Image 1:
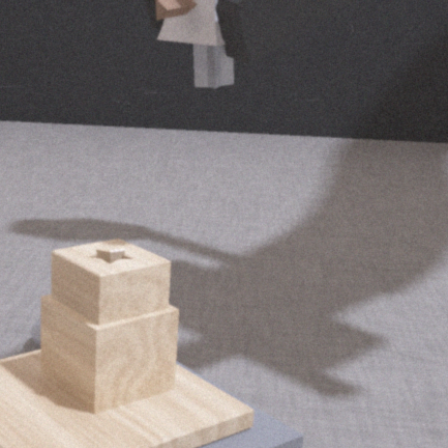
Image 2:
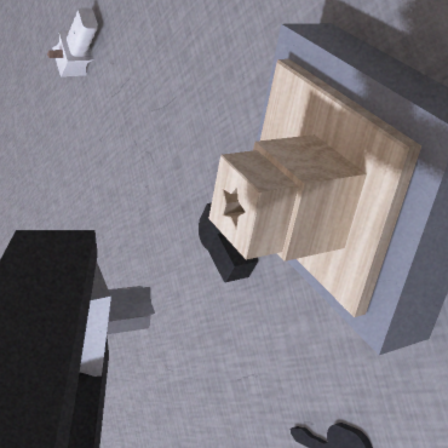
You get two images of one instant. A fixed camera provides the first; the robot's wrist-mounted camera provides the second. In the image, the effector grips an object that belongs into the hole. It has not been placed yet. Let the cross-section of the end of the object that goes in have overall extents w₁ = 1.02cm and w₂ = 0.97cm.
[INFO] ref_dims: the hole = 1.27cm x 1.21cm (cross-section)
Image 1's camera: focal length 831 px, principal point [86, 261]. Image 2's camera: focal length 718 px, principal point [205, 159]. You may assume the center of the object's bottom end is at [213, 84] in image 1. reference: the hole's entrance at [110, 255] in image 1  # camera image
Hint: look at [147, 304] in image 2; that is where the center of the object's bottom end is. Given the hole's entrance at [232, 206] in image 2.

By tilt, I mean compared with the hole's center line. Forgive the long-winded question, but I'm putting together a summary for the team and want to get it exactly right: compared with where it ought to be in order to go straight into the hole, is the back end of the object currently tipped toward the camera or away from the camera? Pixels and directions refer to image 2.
Away

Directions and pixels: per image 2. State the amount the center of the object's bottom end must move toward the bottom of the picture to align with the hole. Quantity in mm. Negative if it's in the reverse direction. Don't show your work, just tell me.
-21

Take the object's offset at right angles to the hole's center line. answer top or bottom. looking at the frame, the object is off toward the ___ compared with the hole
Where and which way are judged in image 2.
bottom

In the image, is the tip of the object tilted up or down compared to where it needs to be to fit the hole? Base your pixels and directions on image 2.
down

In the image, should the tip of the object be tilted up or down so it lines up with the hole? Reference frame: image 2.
up

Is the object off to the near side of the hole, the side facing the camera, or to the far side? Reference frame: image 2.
near

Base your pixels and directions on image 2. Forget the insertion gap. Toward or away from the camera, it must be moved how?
Away from the camera
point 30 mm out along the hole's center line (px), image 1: [113, 140]
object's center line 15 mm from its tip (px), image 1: [211, 26]
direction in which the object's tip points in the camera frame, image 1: [0.09, 0.92, 0.39]
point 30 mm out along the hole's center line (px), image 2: [139, 221]
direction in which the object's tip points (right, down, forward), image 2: [0.92, -0.04, 0.39]
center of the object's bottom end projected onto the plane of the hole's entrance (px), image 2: [294, 271]
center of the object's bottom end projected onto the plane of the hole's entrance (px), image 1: [203, 237]

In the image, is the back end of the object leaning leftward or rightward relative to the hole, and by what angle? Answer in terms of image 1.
Leftward, 6°

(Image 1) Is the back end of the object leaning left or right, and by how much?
Left, 6°
